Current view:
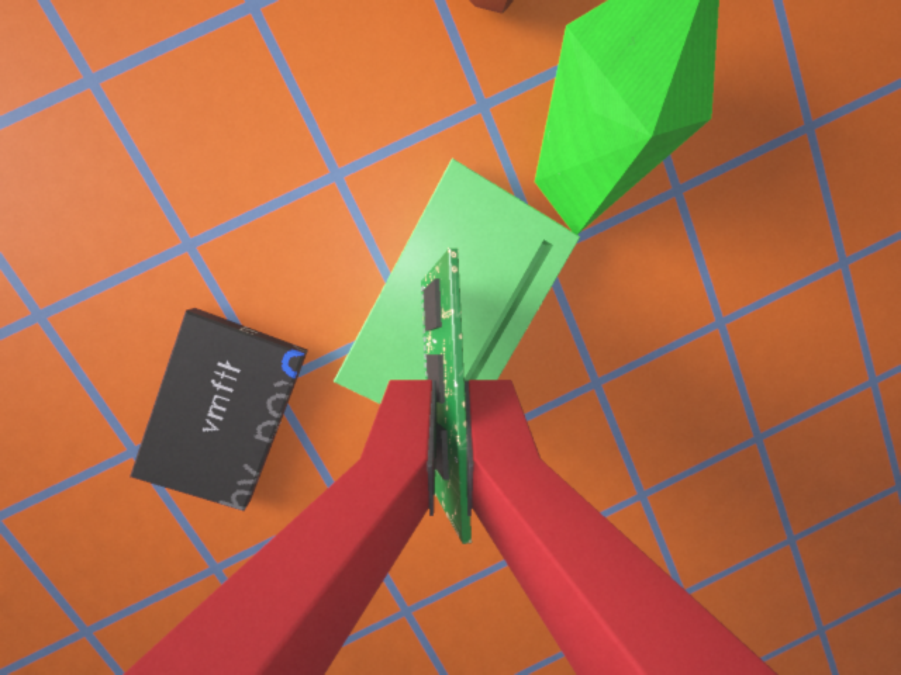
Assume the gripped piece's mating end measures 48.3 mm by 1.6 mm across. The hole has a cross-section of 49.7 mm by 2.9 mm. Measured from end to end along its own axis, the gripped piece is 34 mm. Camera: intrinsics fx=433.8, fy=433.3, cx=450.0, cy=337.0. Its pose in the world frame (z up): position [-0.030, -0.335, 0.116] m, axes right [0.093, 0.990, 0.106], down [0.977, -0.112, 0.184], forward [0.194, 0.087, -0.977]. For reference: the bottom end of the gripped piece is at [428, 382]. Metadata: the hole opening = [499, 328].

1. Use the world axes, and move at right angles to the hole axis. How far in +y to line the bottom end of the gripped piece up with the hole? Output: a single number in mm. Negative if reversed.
19.7
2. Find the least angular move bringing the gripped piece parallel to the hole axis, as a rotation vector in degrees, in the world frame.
[7, 12, 0]
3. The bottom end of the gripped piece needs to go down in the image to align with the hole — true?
no
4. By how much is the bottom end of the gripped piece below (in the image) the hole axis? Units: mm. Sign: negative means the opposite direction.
11.3
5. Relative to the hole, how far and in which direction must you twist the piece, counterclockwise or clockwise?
Twist it 30° clockwise.
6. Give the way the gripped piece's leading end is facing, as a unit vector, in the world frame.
[0.21, -0.12, -0.97]
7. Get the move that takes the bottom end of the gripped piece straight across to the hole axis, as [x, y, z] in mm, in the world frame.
[-9.5, 19.7, 0.0]
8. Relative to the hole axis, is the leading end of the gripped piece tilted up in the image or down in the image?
down
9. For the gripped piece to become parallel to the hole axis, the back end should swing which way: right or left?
left
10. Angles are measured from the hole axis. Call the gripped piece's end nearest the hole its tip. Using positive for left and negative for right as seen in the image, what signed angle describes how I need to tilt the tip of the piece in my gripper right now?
-6°
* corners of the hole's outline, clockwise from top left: [543, 239], [553, 245], [457, 413], [447, 408]
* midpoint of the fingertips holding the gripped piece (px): [450, 403]
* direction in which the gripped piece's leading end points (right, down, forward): [-0.21, 0.04, 0.98]
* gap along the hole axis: 8.0 mm
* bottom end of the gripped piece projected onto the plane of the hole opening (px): [426, 373]
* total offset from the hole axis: 21.9 mm
